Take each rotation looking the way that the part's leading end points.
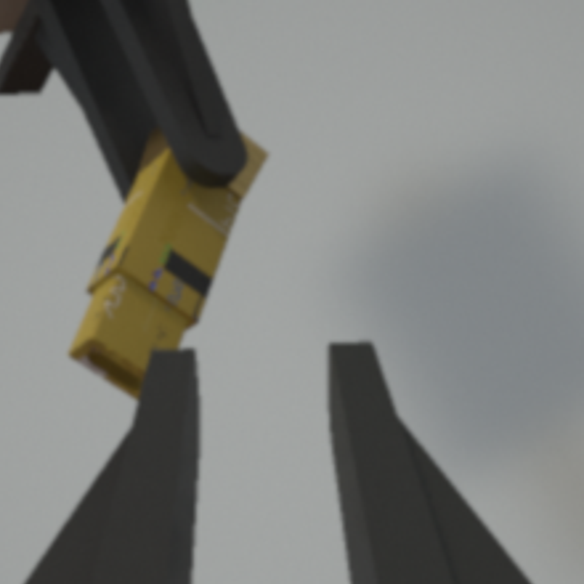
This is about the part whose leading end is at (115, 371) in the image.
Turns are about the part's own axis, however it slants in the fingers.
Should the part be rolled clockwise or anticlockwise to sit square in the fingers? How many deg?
9.6° clockwise

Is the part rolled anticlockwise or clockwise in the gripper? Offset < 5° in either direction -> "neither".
anticlockwise
